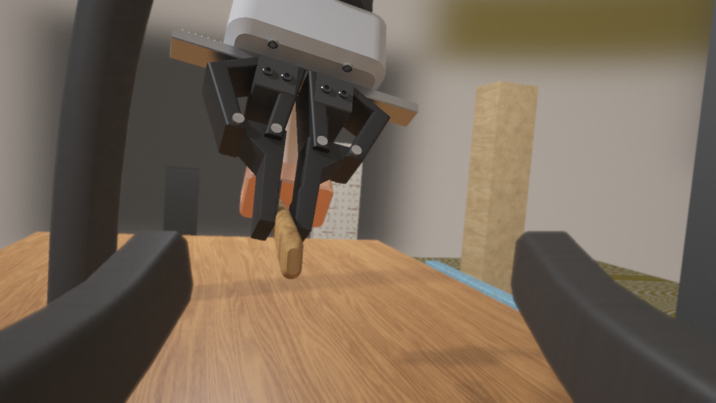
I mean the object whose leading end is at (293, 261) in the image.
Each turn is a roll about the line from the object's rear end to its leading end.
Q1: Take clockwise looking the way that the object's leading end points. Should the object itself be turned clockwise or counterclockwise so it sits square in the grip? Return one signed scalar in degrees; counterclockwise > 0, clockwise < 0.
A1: 10
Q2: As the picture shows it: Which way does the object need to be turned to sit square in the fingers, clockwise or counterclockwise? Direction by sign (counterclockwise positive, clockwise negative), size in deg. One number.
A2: -10
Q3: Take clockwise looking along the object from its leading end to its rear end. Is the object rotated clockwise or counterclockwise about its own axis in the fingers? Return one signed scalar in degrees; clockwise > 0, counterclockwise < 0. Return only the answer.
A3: -10
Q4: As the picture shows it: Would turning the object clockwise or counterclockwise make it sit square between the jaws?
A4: clockwise
